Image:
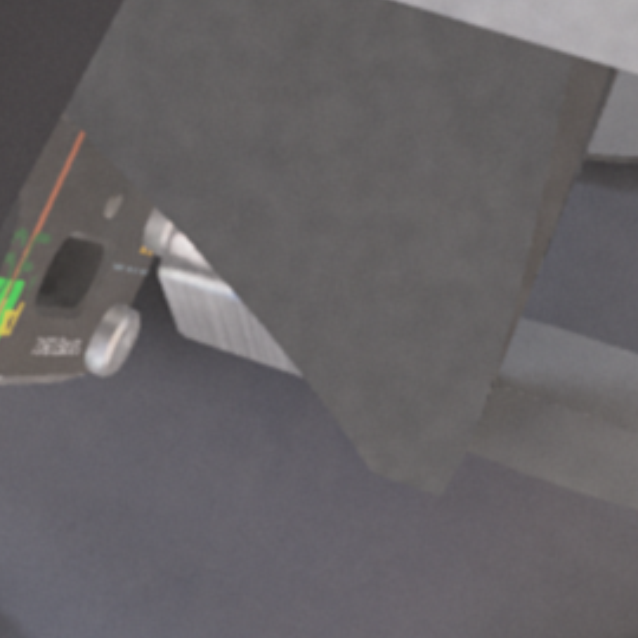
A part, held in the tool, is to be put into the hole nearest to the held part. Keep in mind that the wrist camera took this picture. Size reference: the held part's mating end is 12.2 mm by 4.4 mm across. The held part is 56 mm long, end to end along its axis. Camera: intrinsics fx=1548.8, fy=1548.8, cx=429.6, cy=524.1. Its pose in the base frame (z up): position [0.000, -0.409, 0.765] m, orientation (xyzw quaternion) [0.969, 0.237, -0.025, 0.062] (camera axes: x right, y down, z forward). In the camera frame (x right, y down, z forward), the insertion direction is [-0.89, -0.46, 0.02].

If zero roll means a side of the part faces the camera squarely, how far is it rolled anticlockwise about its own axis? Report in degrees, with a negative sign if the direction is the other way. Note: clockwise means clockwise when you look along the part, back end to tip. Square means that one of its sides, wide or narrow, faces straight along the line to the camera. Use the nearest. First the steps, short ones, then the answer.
Across its tip, its midline runs from (169, 304) to (191, 260)
Square to the camera, that would run from (172, 308) to (188, 256)
So it's rolled about 24° clockwise
So: -24

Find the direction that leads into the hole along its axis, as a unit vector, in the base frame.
[-1.00, 0.00, 0.00]

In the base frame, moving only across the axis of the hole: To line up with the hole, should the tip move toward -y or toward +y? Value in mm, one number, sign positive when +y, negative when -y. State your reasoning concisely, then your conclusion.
Move toward the bottom of the picture ≈ 3.4 mm, along [0.00, -1.00, 0.08]
Move away from the viewer ≈ 3.1 mm, along [0.00, -0.08, -1.00]
y: 3.4 × -1.0 + 3.1 × -0.08 = -3.6 mm
So: -3.6

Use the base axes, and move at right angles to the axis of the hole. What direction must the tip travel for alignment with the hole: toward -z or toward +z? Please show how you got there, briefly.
Move toward the bottom of the picture ≈ 3.4 mm, along [0.00, -1.00, 0.08]
Move away from the viewer ≈ 3.1 mm, along [0.00, -0.08, -1.00]
z: 3.4 × 0.08 + 3.1 × -1.0 = -2.8 mm
So: -z

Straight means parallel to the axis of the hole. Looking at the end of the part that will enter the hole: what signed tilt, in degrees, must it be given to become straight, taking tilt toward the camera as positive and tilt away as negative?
6°

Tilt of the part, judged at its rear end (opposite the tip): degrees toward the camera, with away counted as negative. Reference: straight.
6°

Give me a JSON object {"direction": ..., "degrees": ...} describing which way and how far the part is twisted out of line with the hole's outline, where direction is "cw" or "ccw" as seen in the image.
{"direction": "cw", "degrees": 26}

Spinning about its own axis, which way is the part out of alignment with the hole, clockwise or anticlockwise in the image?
It's out clockwise.

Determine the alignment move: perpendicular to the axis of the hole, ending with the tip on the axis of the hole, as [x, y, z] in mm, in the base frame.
[0.0, -3.7, -2.9]

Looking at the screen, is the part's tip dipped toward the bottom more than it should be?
Yes

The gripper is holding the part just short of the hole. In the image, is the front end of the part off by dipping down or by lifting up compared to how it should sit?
down

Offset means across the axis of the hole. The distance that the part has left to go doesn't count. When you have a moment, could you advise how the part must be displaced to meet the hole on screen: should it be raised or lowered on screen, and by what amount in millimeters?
Lowered, 3.4 mm

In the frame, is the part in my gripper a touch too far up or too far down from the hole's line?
up

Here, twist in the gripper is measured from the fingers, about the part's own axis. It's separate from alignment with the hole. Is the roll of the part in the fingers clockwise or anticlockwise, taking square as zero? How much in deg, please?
0 deg

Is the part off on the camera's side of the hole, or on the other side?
the camera's side

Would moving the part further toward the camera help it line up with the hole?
No
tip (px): (180, 282)
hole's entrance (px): (76, 277)
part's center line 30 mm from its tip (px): (546, 406)
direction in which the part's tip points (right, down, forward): [-0.93, -0.33, 0.13]
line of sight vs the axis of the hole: 73 deg
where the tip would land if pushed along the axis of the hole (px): (85, 232)
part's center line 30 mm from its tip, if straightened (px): (524, 461)
